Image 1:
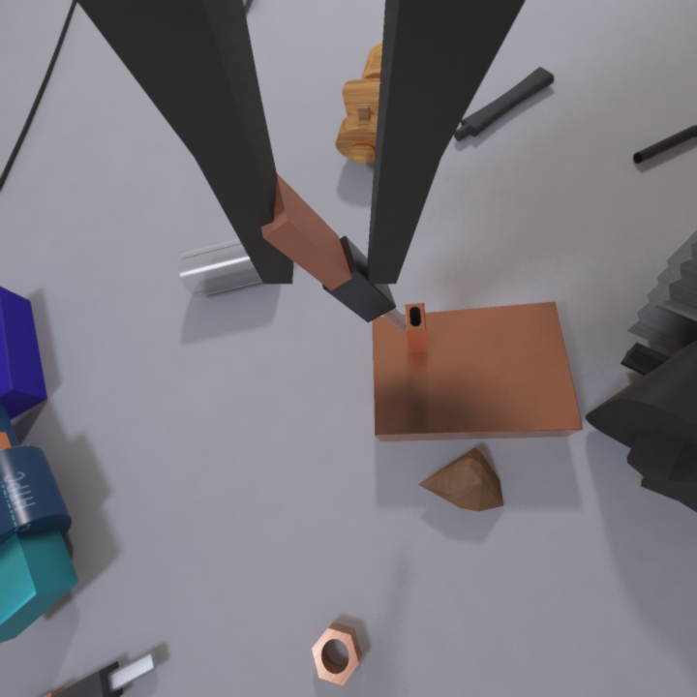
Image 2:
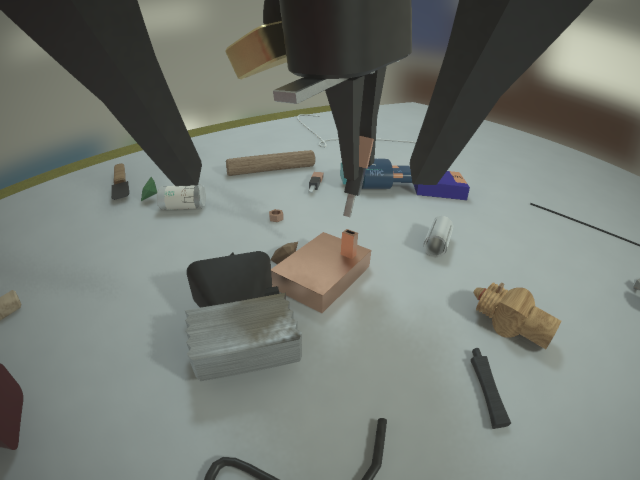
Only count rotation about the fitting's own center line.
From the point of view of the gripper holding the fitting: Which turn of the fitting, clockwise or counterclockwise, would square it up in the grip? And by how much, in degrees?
16 degrees clockwise
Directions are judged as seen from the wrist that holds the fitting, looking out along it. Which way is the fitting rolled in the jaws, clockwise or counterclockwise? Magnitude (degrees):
16 degrees counterclockwise
